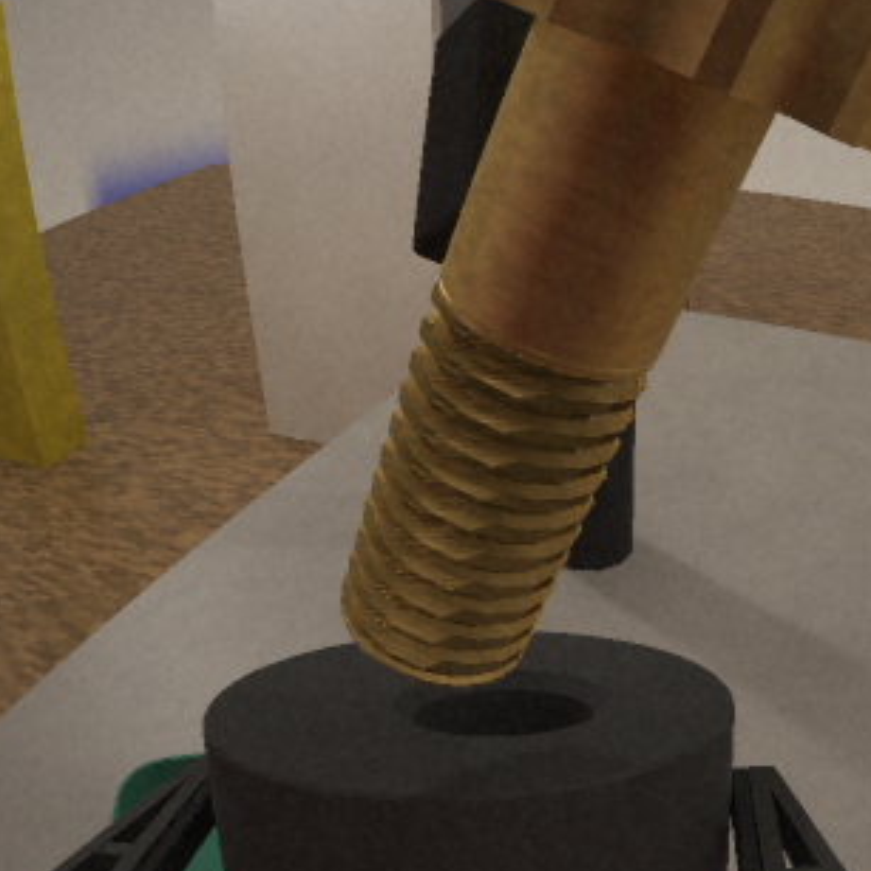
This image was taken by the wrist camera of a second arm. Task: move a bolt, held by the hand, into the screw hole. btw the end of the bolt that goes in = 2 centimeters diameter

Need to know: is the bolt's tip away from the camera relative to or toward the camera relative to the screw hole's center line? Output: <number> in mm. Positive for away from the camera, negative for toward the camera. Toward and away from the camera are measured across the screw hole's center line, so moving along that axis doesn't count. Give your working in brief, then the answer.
Tip at (432, 622), screw hole at (501, 699)
Gap along the axis ≈ 12.0 mm
Pushed straight in, it lands at (438, 735)
Its miss has a component of 32.8 px toward the camera
Scale that way ≈ 2.9 px/mm
Offset = 32.8 / 2.9 = 11.3 mm
So: -11.3

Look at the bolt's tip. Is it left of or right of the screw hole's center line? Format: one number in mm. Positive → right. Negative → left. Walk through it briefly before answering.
Tip at (432, 622), screw hole at (501, 699)
Gap along the axis ≈ 12.0 mm
Pushed straight in, it lands at (438, 735)
Its miss has a component of 64.7 px left
Scale that way ≈ 9.1 px/mm
Offset = 64.7 / 9.1 = 7.1 mm
So: -7.1

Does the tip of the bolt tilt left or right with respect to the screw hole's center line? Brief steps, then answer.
Tip at (432, 622)
50 mm back along its center line: (619, 148)
If it were straight, that would be at (428, 123)
The difference has a component of 176.2 px right
At about 11.48 px/mm, that's 176.2 / 11.48 = 15.3 mm
Its rear end leans asin(15.3 / 50) = 18° that way, so its tip points left
So: Left

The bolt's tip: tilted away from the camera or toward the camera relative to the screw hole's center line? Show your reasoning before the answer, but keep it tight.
If it were straight, the bolt would be seen about 77° from end-on
It's seen about 50° from end-on
Its rear end leans 77 - 50 = 27° toward the camera, so its tip points away from the camera
So: Away
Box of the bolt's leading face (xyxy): [345, 564, 517, 688]
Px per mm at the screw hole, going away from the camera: 2.6
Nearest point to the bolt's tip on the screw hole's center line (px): (498, 597)
